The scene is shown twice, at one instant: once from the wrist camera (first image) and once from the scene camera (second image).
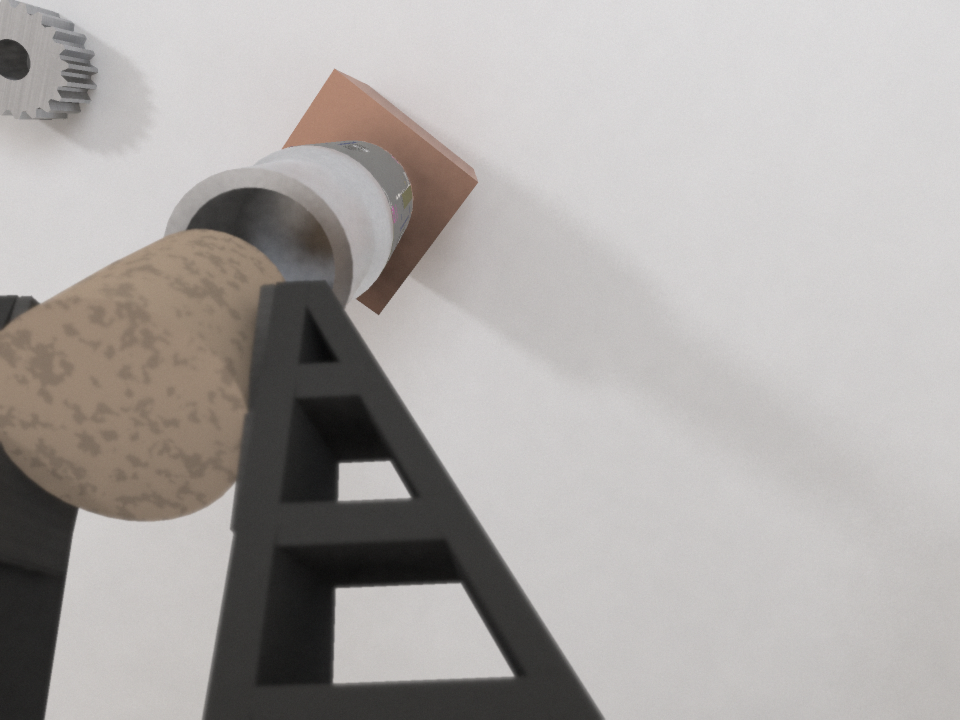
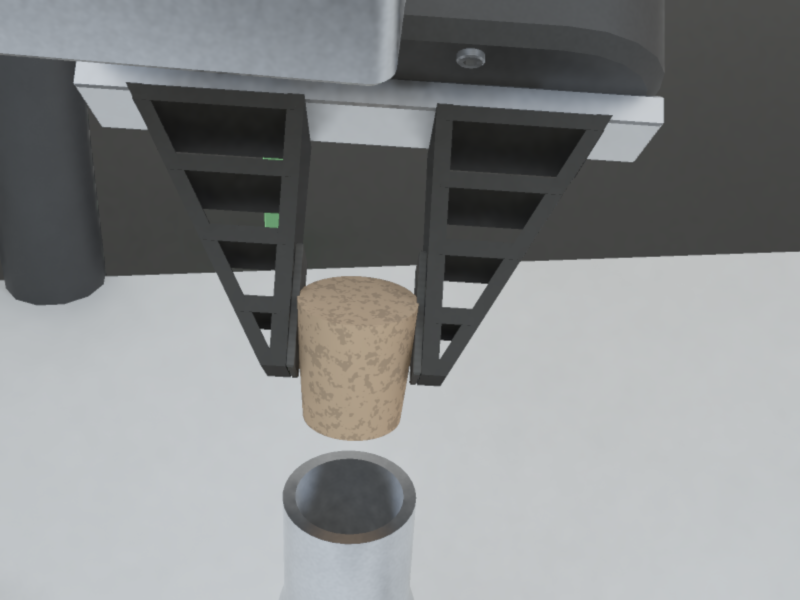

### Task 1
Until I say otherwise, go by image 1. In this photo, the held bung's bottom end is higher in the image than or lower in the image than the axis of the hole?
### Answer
lower

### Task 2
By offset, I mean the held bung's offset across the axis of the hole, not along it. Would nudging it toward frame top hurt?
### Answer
No

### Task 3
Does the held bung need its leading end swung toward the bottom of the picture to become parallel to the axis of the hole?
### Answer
yes

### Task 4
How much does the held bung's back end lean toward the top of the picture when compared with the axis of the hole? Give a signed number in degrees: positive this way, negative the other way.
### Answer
-8

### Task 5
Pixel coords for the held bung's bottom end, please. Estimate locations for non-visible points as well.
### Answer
(213, 308)

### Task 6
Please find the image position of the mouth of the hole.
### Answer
(258, 265)

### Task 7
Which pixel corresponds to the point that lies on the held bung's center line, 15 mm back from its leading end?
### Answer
(160, 369)

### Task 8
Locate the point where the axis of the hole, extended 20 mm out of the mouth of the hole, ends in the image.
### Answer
(208, 299)

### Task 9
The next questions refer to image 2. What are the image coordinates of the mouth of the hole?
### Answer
(349, 494)

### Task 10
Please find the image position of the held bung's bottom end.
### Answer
(351, 414)

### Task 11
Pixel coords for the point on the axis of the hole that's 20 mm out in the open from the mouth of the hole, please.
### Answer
(351, 415)

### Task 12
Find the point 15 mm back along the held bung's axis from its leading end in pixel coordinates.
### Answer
(355, 343)

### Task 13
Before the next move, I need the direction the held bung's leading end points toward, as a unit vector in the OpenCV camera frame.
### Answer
[-0.07, 0.91, 0.41]

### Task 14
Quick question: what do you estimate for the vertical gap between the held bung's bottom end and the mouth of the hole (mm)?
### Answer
19.2

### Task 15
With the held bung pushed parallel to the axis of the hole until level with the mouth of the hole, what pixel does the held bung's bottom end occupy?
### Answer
(349, 490)

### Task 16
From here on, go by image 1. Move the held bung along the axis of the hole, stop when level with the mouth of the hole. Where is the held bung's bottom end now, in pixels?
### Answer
(259, 274)
